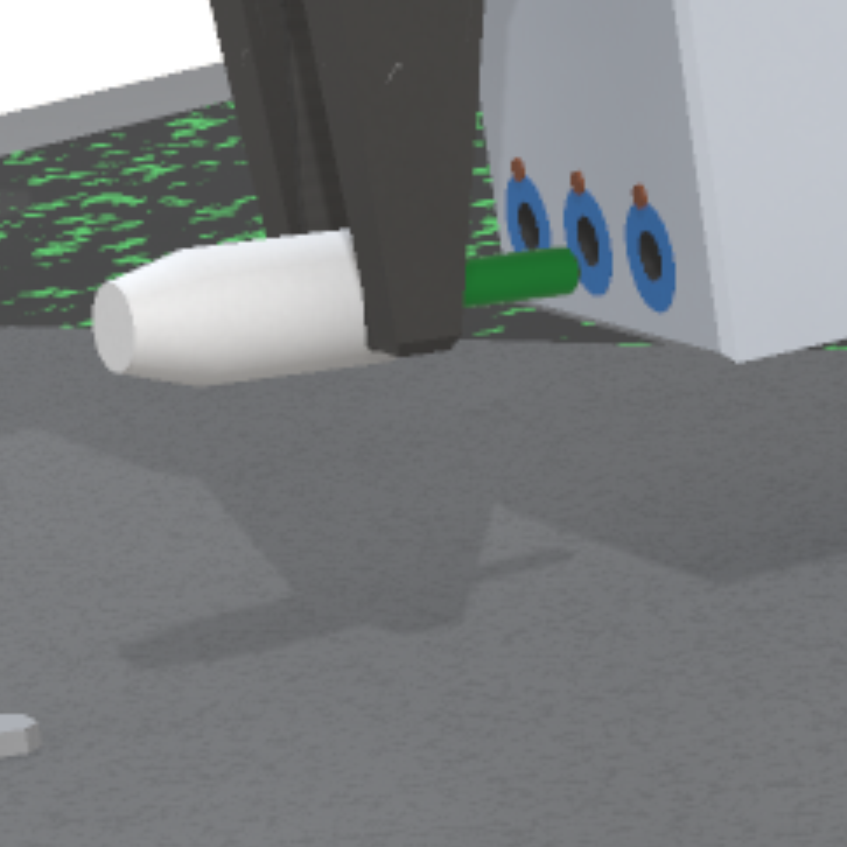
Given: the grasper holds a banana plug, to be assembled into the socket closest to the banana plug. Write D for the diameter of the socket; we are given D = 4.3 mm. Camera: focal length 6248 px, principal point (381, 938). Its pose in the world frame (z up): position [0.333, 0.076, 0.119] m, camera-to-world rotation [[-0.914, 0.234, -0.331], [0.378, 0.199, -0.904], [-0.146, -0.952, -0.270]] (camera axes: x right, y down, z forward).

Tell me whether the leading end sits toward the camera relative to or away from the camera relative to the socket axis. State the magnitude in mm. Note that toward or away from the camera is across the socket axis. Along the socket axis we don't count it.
away, 3 mm

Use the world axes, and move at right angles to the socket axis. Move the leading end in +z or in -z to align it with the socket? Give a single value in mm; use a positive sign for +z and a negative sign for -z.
0

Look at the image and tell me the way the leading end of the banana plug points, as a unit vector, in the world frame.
[-0.99, -0.14, -0.10]

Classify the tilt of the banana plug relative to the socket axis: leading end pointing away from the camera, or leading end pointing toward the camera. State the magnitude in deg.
away, 9°

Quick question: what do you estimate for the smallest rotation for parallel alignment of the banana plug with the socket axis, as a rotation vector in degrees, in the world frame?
[0, 6, -8]
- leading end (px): (571, 269)
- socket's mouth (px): (650, 256)
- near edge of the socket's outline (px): (660, 254)
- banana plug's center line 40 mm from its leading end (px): (136, 324)
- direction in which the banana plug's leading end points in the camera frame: [0.86, -0.16, 0.48]
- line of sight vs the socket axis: 67°

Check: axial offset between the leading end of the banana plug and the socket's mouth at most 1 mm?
no
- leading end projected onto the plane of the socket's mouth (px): (633, 256)
